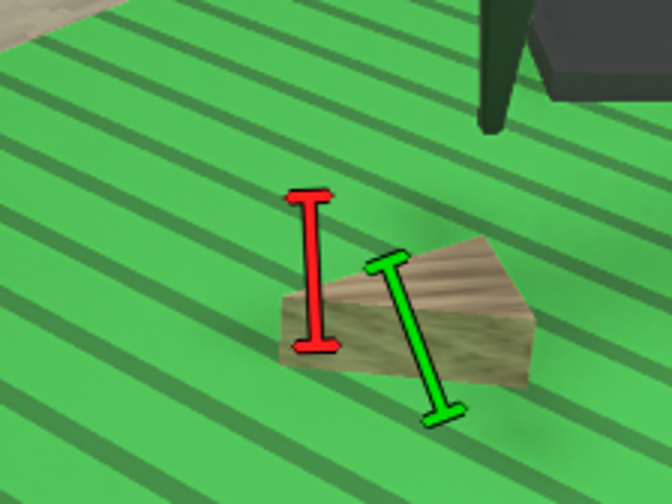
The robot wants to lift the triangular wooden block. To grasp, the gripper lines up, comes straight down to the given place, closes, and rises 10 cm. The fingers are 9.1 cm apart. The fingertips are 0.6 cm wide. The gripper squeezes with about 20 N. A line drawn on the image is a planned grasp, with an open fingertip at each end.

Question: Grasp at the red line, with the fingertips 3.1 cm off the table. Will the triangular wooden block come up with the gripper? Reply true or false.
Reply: false
